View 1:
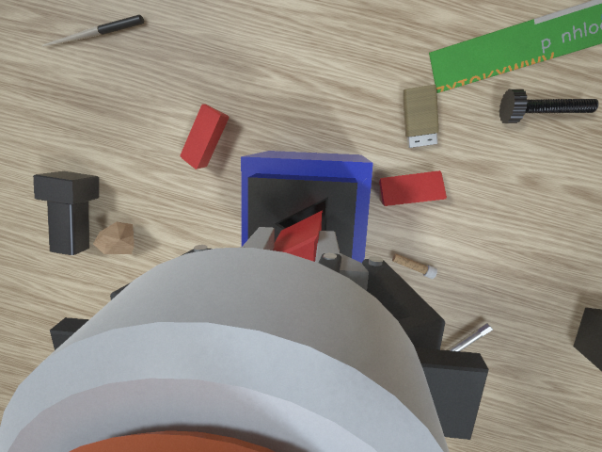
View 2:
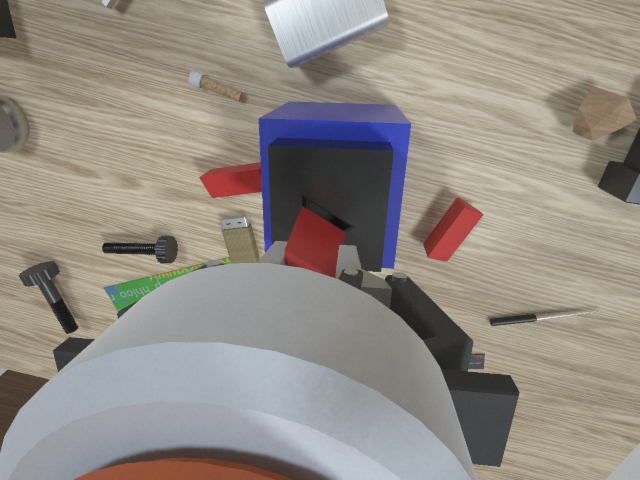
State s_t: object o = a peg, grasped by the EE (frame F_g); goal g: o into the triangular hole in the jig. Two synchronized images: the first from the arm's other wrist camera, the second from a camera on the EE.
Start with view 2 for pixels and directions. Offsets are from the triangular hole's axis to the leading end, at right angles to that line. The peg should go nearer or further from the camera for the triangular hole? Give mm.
Further, 1.2 mm.
